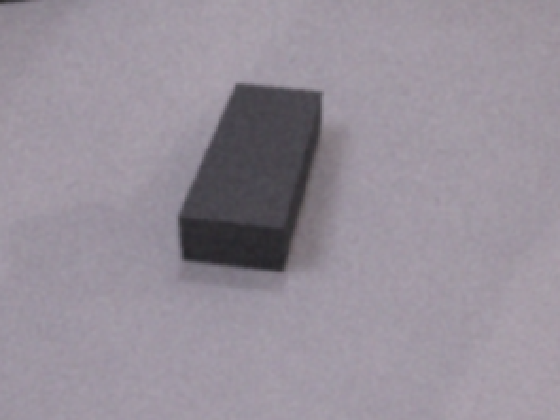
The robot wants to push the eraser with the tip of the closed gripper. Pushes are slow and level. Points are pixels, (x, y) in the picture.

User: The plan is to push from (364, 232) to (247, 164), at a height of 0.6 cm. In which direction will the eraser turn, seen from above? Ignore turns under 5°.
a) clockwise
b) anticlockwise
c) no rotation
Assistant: a
